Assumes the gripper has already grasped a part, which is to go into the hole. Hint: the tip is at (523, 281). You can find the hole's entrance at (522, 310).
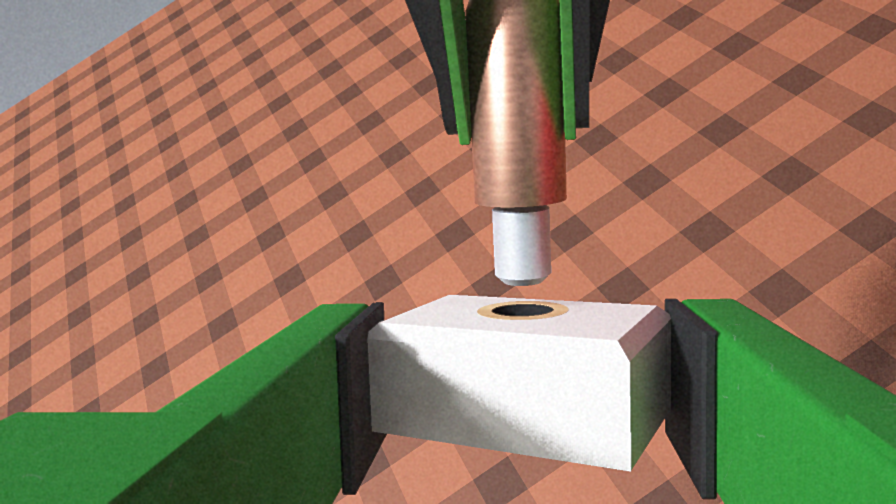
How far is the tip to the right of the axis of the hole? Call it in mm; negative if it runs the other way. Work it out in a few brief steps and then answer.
Tip at (523, 281), hole at (522, 310)
Gap along the axis ≈ 4.1 mm
Pushed straight in, it lands at (524, 304)
Its miss has a component of 1.8 px to the right
Scale that way ≈ 5.93 px/mm
Offset = 1.8 / 5.93 = 0.3 mm
Answer: 0.3
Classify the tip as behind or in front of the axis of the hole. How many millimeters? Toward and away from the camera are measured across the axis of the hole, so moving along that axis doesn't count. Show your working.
Tip at (523, 281), hole at (522, 310)
Gap along the axis ≈ 4.1 mm
Pushed straight in, it lands at (524, 304)
Its miss has a component of 5.4 px away from the viewer
Scale that way ≈ 1.2 px/mm
Offset = 5.4 / 1.2 = 4.5 mm
Answer: Behind, 4.5 mm
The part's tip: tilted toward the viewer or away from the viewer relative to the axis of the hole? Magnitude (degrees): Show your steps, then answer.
If it were straight, the part would be seen about 80° from end-on
It's seen about 76° from end-on
Its tail end leans 80 - 76 = 4° toward the viewer, so its tip points away from the viewer
Answer: Away, 4 degrees
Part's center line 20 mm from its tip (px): (519, 164)
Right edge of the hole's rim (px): (553, 309)
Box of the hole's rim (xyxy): [491, 303, 553, 316]
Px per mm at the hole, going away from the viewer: 1.2
